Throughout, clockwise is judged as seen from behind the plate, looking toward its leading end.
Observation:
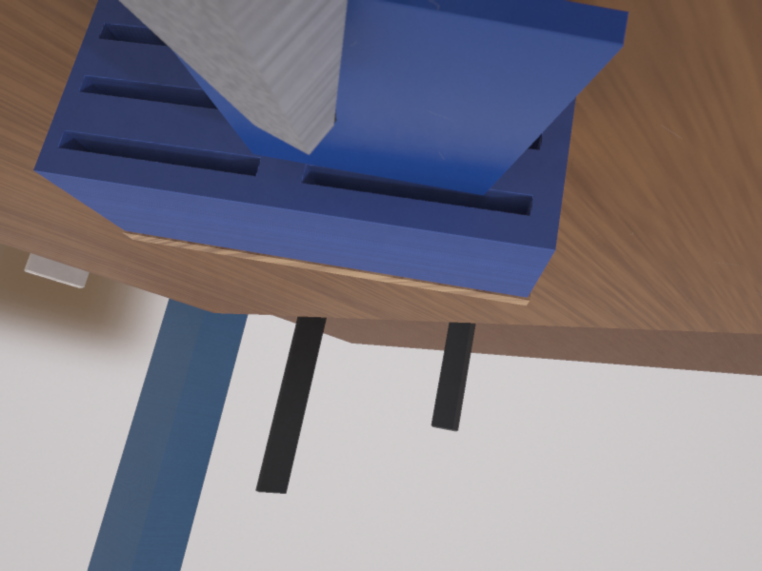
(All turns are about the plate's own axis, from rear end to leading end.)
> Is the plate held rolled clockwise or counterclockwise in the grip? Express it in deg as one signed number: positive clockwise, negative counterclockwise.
-24
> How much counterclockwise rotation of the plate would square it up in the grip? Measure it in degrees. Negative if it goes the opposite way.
-24
